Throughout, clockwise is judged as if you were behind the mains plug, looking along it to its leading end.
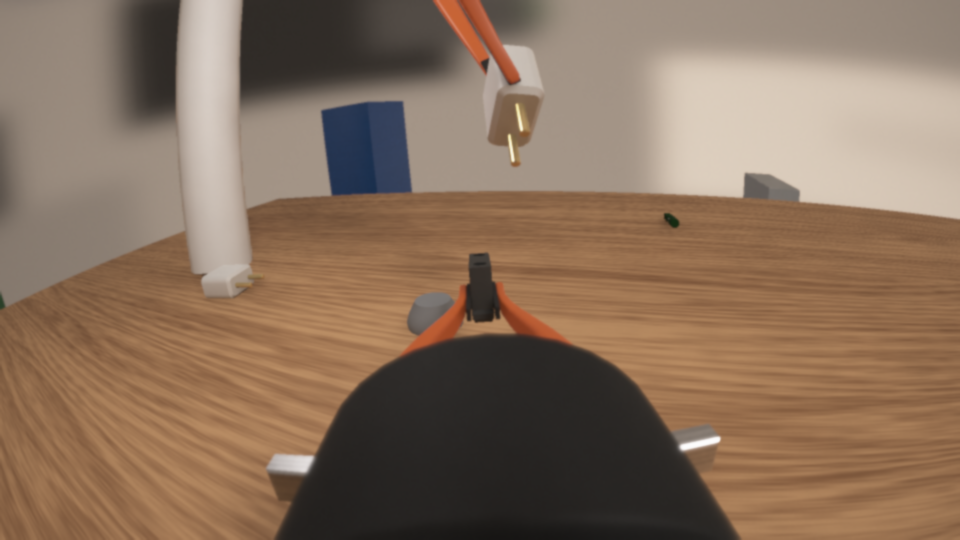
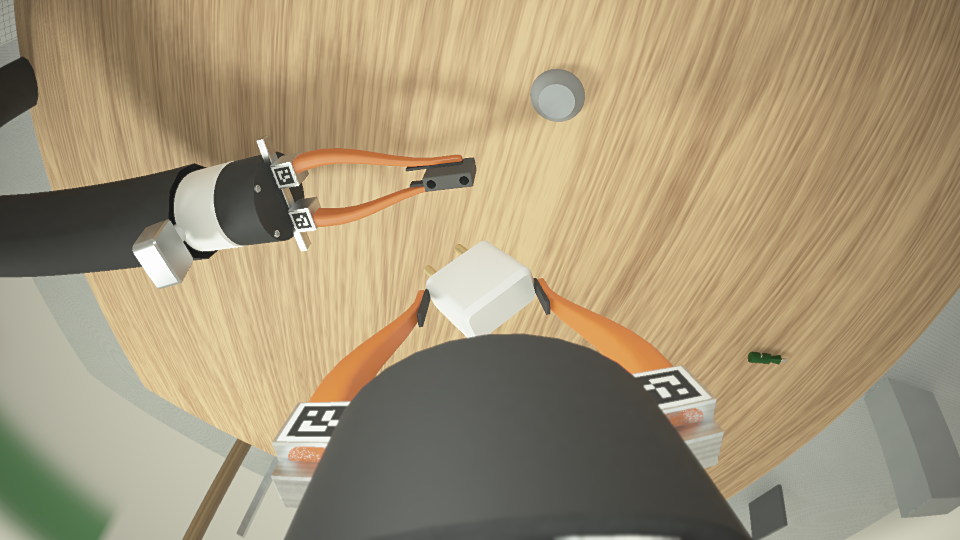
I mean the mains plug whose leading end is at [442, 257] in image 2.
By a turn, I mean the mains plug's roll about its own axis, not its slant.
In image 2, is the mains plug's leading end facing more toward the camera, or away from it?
Away
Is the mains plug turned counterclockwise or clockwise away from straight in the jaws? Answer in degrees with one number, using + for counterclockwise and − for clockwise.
14.5
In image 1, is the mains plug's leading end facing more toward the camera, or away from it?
Toward
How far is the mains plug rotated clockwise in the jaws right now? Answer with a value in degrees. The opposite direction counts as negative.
-14.5
